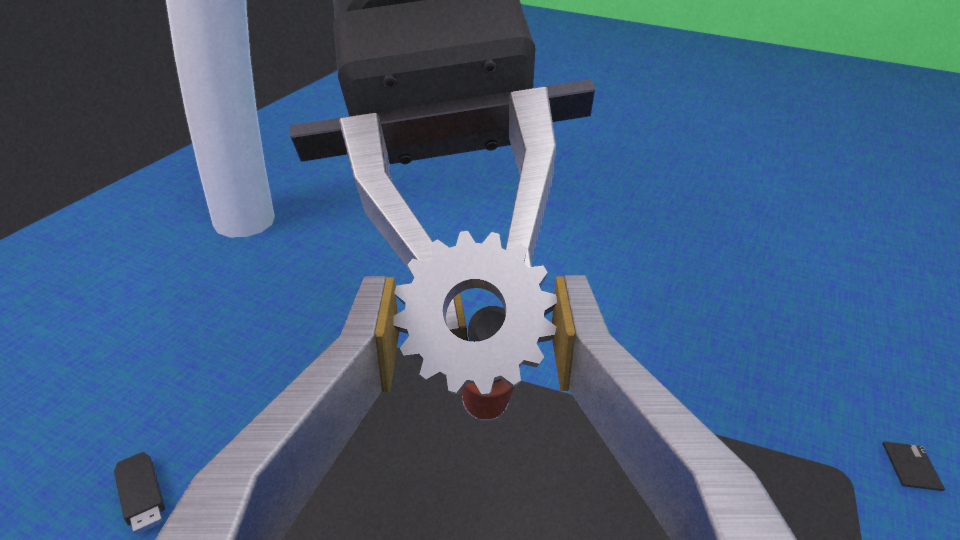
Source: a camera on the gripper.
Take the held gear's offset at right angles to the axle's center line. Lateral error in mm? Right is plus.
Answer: -5 mm

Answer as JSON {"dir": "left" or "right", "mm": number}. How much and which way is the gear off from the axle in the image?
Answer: {"dir": "left", "mm": 5}

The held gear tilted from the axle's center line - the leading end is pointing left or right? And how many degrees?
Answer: Right, 1.9 deg

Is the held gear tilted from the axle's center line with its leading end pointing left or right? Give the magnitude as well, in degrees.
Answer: Right, 1.9 deg

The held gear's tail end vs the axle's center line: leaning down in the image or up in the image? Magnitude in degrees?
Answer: Down, 5.0 deg

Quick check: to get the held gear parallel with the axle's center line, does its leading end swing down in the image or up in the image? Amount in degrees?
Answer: Down, 5.0 deg

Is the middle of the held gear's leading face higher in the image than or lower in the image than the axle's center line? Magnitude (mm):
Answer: Higher, 2 mm

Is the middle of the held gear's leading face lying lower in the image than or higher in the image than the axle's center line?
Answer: Higher
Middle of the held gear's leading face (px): (475,317)
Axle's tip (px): (493,328)
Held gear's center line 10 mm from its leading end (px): (474,310)
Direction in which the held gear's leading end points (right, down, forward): [0.03, 0.24, 0.97]
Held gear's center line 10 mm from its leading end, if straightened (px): (475,306)
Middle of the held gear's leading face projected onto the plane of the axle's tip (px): (475,321)
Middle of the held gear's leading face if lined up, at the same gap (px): (493,323)
